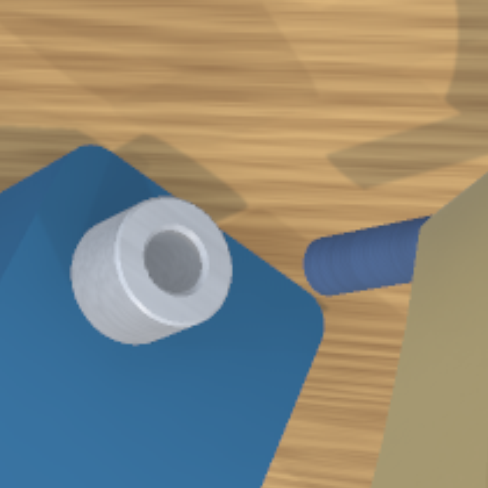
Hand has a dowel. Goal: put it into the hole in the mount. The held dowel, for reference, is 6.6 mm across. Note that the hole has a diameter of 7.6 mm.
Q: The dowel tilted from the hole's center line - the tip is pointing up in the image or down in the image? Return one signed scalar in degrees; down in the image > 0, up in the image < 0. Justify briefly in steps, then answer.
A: Tip at [326, 266]
10 mm back along its center line: [387, 255]
If it were straight, that would be at [380, 245]
The difference has a component of 12.1 px down in the image
At about 9.29 px/mm, that's 12.1 / 9.29 = 1.3 mm
Its rear end leans asin(1.3 / 10) = 7° that way, so its tip points up in the image
Answer: -7
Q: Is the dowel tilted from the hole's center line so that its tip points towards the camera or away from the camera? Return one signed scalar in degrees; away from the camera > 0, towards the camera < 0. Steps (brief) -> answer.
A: Tip at [326, 266]
10 mm back along its center line: [387, 255]
If it were straight, that would be at [380, 245]
The difference has a component of 3.1 px away from the camera
At about 7.11 px/mm, that's 3.1 / 7.11 = 0.4 mm
Its rear end leans asin(0.4 / 10) = 2° that way, so its tip points towards the camera
Answer: -2
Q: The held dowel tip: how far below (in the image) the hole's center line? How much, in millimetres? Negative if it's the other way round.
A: 7.3
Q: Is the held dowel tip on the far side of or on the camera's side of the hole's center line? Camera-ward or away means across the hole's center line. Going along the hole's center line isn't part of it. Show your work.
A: Tip at [326, 266], hole at [176, 260]
Gap along the axis ≈ 18.6 mm
Pushed straight in, it lands at [235, 302]
Its miss has a component of 37.2 px away from the camera
Scale that way ≈ 7.07 px/mm
Offset = 37.2 / 7.07 = 5.3 mm
Answer: Far side
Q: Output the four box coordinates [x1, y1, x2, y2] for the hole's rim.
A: [148, 228, 204, 291]
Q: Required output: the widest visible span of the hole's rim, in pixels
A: 65
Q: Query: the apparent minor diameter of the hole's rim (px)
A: 54
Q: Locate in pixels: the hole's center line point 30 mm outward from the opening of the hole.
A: [325, 193]
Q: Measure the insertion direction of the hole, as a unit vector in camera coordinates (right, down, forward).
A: [-0.65, 0.24, 0.72]
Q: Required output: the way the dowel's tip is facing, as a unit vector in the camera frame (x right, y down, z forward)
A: [-0.73, 0.13, 0.67]
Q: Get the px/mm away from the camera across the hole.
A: 7.2
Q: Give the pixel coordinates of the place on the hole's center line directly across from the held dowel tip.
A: [265, 220]
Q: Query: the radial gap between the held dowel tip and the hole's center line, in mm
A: 9.0
